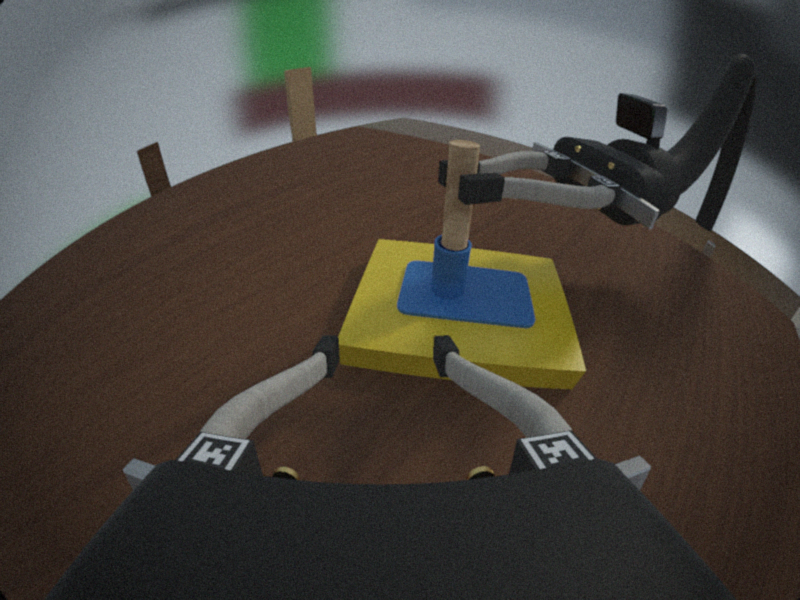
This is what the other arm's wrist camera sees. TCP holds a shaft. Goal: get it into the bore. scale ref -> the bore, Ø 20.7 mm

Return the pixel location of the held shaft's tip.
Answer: (454, 243)
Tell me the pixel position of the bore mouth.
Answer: (453, 242)
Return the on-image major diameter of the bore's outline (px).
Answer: 32 px
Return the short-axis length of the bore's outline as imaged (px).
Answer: 17 px
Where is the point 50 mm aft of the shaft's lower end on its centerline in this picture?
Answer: (462, 167)
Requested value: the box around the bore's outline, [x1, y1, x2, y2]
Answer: [436, 234, 469, 251]
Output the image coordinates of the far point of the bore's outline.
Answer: (454, 234)
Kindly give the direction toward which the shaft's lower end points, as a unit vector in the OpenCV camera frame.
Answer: [0.00, 0.74, 0.68]
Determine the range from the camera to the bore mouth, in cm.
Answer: 19.9 cm
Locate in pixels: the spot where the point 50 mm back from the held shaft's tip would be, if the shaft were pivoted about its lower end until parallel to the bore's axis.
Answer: (462, 167)
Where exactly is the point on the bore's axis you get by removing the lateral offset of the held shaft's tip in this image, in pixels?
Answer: (453, 241)
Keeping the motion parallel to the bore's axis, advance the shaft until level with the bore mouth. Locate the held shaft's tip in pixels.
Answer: (454, 244)
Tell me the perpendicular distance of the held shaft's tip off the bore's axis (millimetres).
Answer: 1.8 mm
